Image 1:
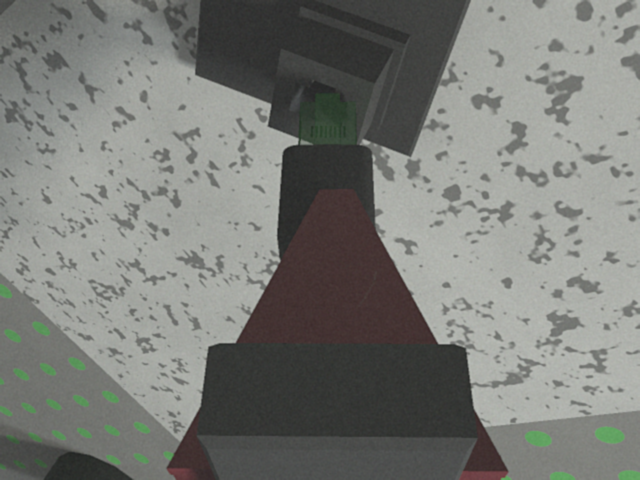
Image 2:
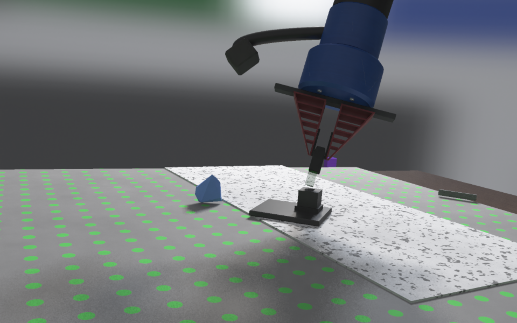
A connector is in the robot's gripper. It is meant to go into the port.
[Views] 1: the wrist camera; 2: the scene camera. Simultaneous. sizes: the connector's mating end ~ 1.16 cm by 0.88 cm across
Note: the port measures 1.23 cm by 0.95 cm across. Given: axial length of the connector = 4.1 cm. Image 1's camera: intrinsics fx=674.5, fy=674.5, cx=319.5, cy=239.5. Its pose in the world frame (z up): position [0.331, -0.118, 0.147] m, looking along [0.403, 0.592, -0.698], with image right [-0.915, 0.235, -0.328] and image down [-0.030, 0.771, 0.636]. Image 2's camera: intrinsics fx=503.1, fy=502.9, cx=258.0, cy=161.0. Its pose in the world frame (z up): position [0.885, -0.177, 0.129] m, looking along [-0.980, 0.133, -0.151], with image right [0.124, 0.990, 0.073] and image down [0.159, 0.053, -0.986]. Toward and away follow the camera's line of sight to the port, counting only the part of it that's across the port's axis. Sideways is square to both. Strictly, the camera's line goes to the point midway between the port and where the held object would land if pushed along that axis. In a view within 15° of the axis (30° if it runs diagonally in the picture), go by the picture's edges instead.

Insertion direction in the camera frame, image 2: [-0.07, 0.99, 0.15]
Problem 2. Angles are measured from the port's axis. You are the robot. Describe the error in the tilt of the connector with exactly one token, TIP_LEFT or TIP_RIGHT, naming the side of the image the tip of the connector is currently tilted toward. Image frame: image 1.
TIP_LEFT
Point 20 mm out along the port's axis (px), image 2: (312, 170)
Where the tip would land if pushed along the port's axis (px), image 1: (333, 105)
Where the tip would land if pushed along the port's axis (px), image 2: (309, 189)
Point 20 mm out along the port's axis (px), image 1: (284, 156)
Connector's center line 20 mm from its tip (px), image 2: (315, 167)
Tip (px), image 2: (310, 185)
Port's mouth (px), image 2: (310, 189)
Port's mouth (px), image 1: (318, 106)
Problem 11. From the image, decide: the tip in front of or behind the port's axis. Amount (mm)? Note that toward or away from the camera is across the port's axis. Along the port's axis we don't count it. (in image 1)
2.4 mm in front
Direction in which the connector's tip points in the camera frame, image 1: [0.02, -0.80, 0.60]
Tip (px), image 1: (328, 112)
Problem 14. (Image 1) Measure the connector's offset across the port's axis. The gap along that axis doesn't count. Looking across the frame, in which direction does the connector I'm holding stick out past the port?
To the right.
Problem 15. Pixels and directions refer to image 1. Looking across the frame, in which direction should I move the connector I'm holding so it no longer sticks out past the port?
To the left.
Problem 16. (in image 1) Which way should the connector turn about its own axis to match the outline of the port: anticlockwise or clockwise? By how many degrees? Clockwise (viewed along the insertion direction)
11° clockwise
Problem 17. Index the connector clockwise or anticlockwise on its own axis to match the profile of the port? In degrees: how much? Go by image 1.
11° clockwise
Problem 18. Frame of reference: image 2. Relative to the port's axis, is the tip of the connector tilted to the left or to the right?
Left
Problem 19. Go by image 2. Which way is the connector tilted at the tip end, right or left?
Left
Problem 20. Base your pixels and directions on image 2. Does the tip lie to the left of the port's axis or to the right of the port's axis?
Left
